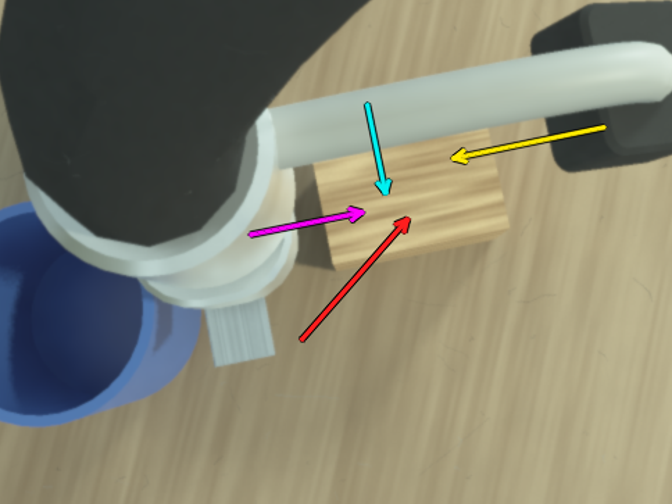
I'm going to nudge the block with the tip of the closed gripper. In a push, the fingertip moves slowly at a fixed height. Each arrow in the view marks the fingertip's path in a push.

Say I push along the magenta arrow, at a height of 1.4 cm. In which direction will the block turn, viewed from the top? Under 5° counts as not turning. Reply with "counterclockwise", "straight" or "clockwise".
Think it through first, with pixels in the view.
The push goes from [250, 234] to [361, 212].
In the view, it goes mostly right.
The center of mass is at [407, 200].
The push's line passes through the center of mass.
Pushing right, through the center of mass, slides it with almost no turn.
Answer: straight
